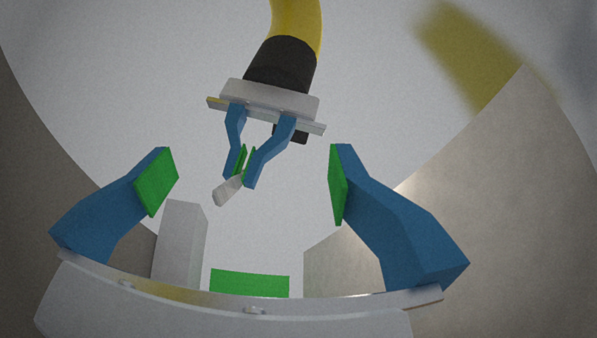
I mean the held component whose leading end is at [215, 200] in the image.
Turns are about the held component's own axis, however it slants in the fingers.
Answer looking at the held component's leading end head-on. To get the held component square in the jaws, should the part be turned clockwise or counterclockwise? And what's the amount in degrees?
clockwise, 32°

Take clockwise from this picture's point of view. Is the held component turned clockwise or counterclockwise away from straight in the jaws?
counterclockwise

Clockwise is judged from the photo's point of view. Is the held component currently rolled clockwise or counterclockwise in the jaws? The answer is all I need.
counterclockwise

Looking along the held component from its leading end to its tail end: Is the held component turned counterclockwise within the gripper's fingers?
yes
